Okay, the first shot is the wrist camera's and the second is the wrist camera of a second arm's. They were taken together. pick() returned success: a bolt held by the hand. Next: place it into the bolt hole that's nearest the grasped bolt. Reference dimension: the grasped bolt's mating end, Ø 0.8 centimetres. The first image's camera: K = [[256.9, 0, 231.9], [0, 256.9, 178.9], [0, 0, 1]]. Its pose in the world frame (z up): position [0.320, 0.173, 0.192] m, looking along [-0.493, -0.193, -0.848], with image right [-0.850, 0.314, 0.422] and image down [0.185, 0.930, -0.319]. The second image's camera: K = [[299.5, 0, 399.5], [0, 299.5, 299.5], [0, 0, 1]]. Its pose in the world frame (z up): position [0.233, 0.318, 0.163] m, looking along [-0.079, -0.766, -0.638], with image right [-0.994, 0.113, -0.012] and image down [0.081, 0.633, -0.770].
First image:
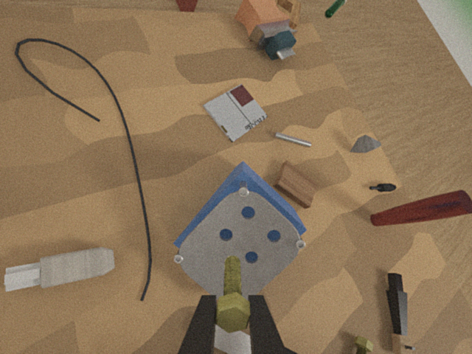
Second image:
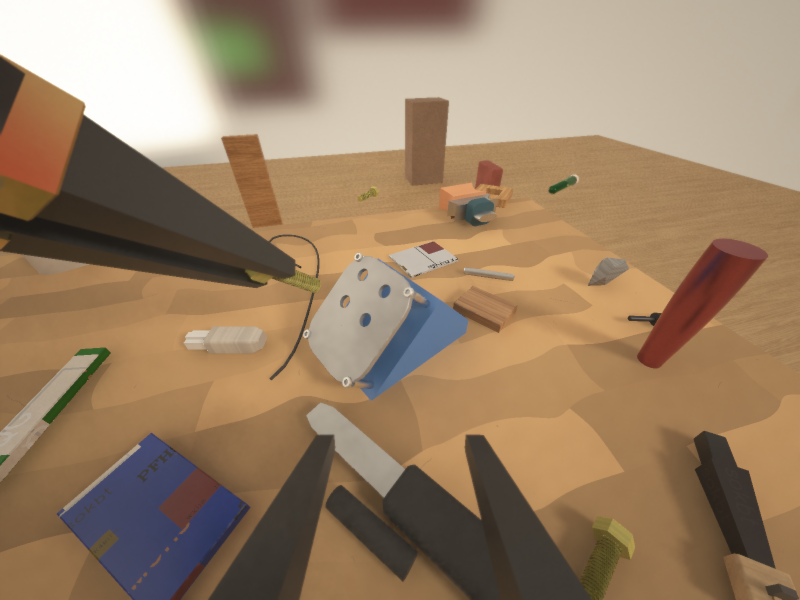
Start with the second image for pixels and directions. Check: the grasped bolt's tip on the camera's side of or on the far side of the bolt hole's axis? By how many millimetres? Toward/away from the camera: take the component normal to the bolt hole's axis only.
Camera's side, 5.3 mm

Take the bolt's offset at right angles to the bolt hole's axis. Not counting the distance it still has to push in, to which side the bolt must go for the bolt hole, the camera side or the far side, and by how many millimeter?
To the far side, 5.3 mm.

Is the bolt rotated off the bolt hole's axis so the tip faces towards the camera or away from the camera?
Away

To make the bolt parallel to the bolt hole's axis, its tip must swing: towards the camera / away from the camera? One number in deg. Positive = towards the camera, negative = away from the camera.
4
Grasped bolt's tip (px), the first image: (232, 261)
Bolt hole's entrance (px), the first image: (225, 234)
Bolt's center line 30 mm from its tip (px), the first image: (232, 307)
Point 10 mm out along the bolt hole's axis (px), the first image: (224, 242)
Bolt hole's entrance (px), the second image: (344, 301)
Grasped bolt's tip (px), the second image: (315, 285)
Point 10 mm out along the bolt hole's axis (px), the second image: (333, 296)
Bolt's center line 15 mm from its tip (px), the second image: (293, 277)
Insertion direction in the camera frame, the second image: [0.52, 0.30, 0.80]
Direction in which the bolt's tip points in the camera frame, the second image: [0.48, 0.23, 0.85]
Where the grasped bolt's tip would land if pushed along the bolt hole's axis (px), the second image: (351, 301)
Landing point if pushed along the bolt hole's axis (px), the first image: (234, 237)

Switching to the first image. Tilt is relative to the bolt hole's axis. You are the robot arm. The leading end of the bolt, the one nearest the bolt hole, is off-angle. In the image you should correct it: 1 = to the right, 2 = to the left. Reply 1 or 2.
1

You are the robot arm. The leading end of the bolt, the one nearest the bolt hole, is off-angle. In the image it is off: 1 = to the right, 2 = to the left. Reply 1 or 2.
2
